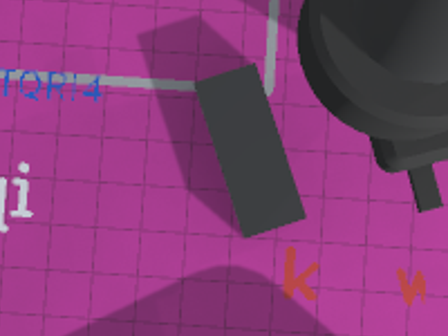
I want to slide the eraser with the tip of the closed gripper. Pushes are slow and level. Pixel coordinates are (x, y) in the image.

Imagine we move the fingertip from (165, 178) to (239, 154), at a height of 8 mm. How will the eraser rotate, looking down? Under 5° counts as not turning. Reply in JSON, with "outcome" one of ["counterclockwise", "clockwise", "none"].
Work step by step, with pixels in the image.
In the image, it goes mostly right.
The center of mass is at (249, 150).
The push's line passes through the center of mass.
Pushing right, through the center of mass, slides it with almost no turn.
Answer: {"outcome": "none"}
